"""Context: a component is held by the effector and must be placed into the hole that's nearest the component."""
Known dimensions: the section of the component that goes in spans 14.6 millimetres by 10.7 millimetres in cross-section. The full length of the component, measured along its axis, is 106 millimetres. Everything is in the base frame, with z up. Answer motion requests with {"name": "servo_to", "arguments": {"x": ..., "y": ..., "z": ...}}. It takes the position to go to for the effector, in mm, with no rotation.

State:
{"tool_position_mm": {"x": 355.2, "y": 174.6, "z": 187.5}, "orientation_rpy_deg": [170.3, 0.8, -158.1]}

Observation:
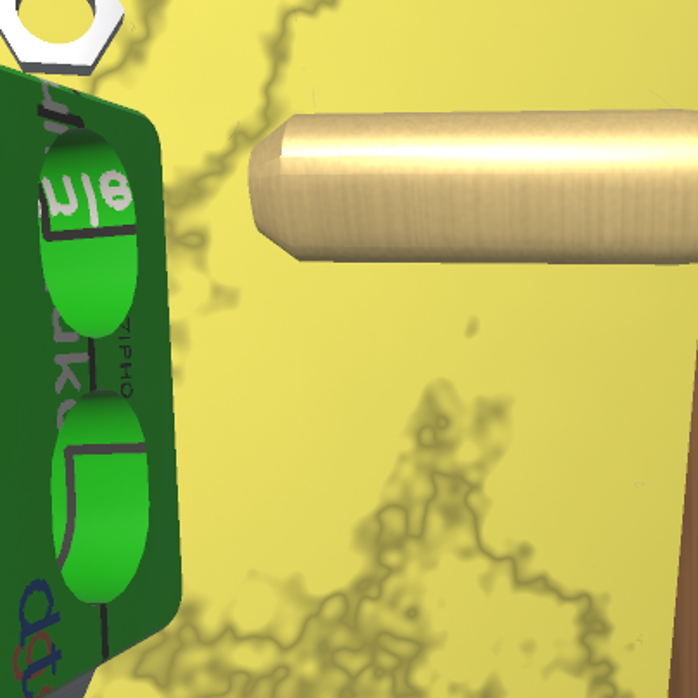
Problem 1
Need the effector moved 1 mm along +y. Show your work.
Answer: Now at {"x": 355.2, "y": 174.6, "z": 187.5}
Move by {"x": 0.0, "y": 1.0, "z": 0.0}
x: 355.2 + 0.0 = 355.2
y: 174.6 + 1.0 = 175.6
z: 187.5 + 0.0 = 187.5
Final answer: {"name": "servo_to", "arguments": {"x": 355.2, "y": 175.6, "z": 187.5}}
